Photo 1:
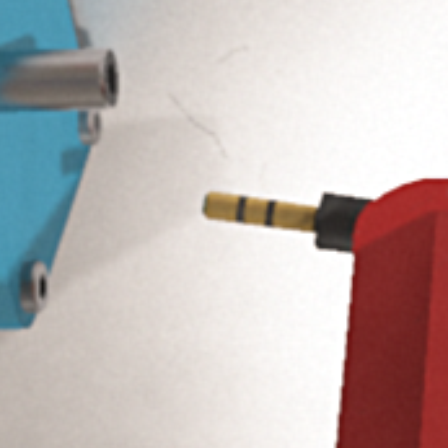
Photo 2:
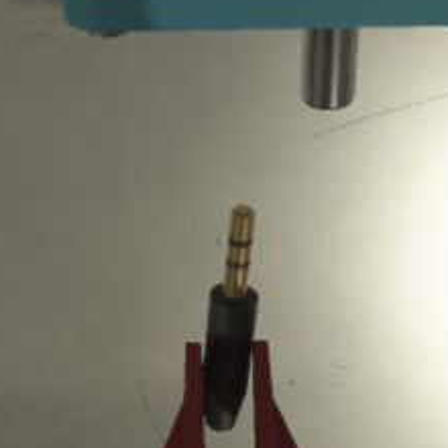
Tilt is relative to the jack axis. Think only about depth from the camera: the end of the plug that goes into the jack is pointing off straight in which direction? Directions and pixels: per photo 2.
Away from the camera
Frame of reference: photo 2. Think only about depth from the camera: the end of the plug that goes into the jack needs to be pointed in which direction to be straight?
Toward the camera
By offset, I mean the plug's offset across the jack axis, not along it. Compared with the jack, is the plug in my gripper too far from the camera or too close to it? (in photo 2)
It's too close to the camera.
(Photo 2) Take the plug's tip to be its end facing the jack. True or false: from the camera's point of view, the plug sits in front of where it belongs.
True
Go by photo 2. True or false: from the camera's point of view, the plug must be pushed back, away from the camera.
True
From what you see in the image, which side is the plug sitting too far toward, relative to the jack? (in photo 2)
The left
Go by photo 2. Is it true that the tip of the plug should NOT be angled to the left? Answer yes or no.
no
